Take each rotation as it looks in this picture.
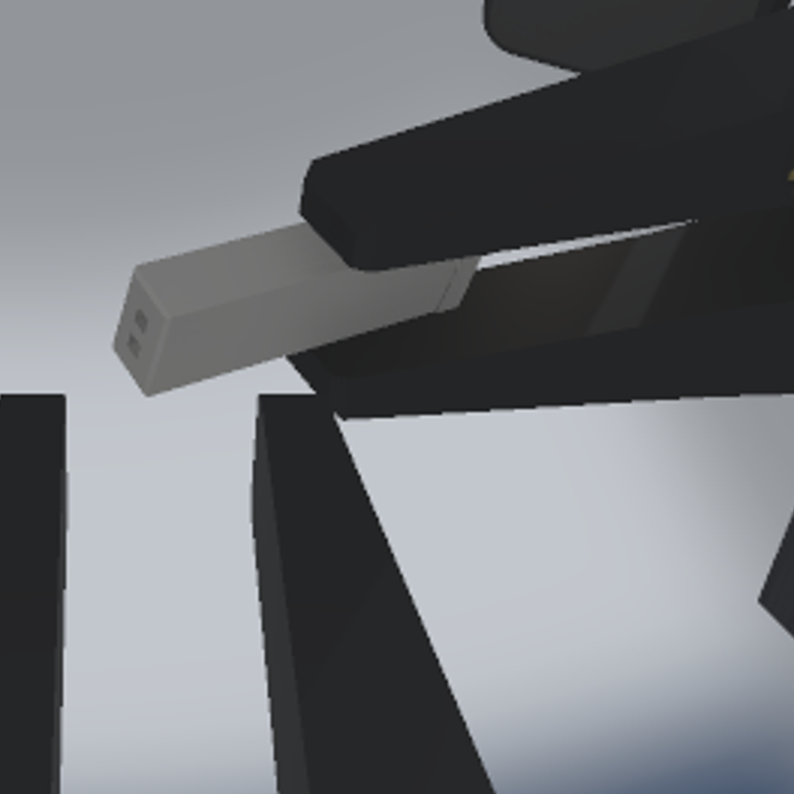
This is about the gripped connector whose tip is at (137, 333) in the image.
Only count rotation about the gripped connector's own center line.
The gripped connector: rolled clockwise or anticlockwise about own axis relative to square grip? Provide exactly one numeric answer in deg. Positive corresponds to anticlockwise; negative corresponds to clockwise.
-13.6
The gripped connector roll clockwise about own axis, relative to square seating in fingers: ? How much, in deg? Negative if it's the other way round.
13.6
